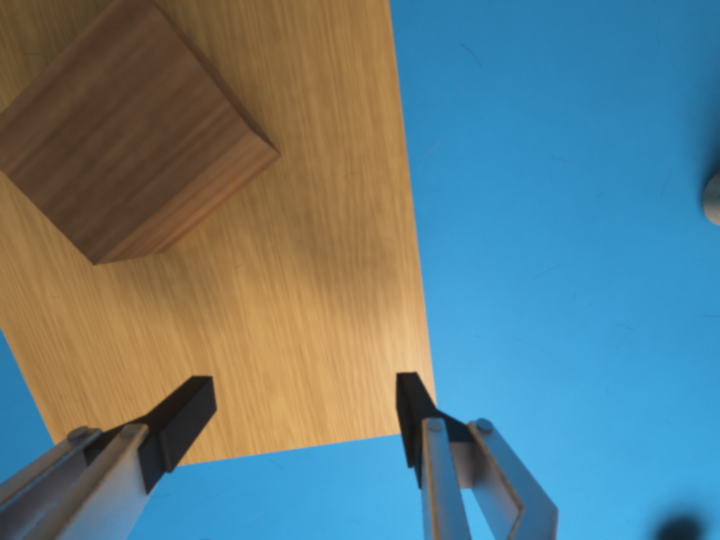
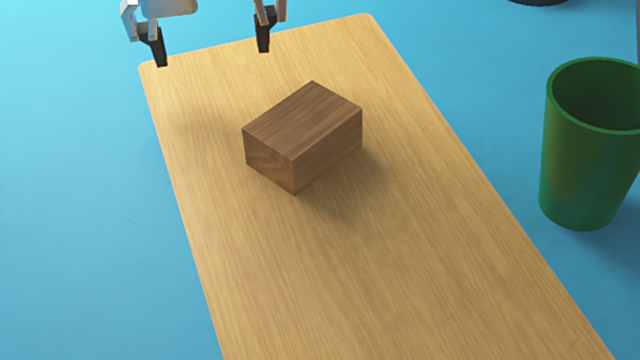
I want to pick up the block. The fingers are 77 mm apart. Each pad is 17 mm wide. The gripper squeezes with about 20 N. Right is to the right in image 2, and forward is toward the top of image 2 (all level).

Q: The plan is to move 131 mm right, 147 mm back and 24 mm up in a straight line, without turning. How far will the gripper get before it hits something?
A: All the way
